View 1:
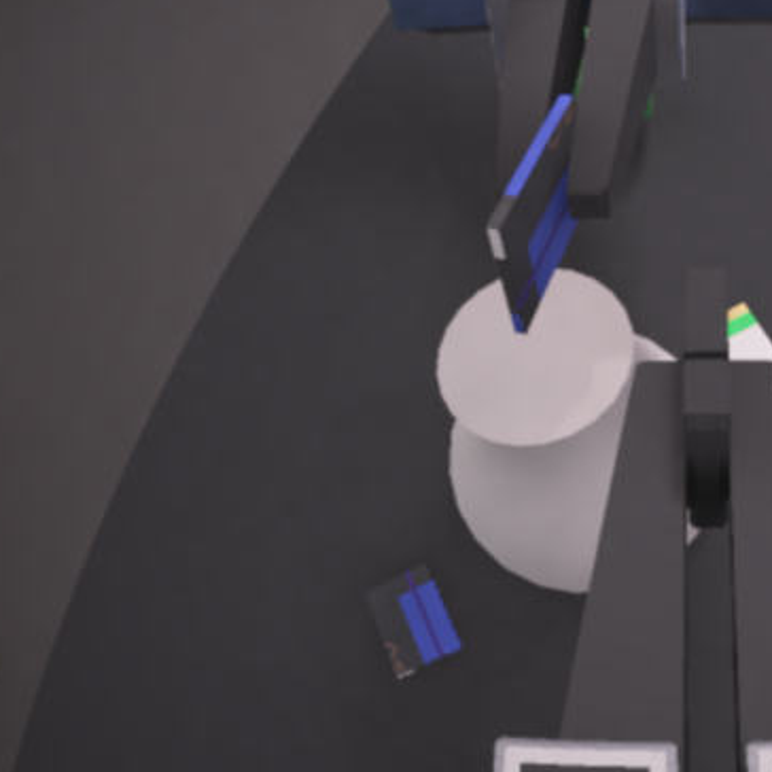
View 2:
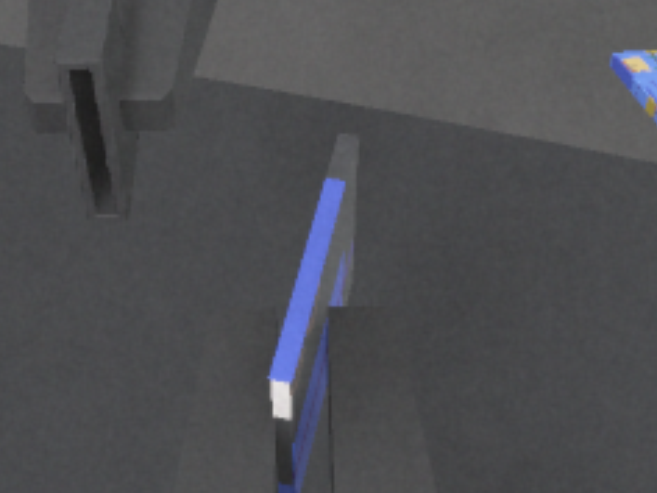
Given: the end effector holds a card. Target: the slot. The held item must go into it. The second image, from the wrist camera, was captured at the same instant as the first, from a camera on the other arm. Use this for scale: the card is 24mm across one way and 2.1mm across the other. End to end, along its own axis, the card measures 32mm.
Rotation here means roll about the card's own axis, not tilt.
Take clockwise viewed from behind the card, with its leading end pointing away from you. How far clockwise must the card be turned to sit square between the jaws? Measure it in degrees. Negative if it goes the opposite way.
0
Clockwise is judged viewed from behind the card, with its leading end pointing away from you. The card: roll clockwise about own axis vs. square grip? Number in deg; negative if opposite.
0
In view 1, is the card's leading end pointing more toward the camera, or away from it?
Toward
